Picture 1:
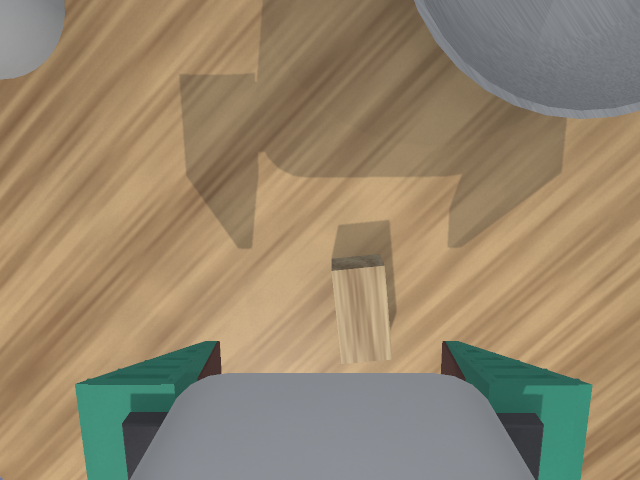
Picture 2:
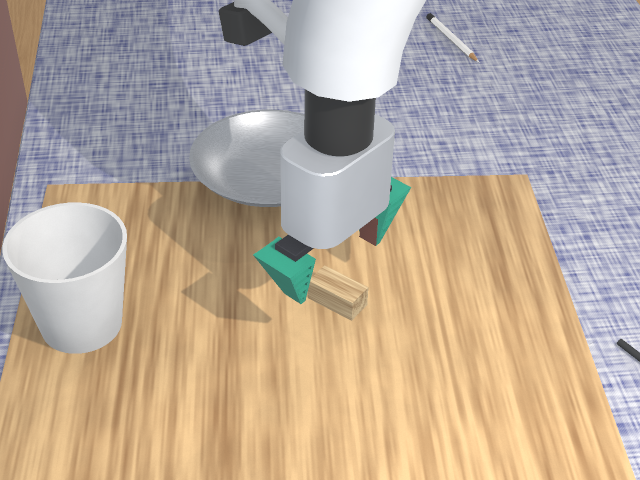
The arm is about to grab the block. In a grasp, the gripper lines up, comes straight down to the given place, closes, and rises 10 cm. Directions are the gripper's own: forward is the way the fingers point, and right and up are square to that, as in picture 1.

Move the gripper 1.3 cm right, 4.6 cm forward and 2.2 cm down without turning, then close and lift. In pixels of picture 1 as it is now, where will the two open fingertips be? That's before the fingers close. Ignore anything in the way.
(274, 358) and (445, 358)

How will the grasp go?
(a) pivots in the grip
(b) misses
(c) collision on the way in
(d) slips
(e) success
e

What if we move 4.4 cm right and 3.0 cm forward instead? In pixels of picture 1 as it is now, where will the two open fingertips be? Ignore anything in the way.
(343, 328) and (532, 327)

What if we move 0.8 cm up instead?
(220, 340) and (443, 339)

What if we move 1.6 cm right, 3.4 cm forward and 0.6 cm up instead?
(276, 310) and (463, 310)

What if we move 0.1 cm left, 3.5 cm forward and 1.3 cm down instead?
(237, 351) and (418, 351)

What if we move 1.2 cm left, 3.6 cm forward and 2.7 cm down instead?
(214, 380) and (391, 380)
